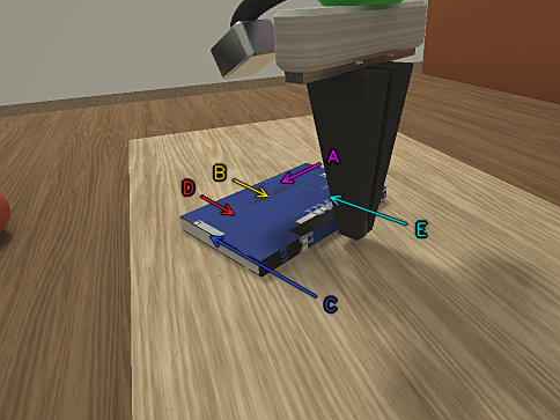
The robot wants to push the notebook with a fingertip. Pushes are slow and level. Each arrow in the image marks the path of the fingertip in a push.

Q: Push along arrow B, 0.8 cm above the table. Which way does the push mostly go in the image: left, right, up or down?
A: right

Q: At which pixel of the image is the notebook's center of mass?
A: (288, 207)

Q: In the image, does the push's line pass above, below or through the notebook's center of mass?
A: Through it

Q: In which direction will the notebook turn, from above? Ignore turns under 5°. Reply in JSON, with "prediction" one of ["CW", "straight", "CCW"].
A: {"prediction": "straight"}
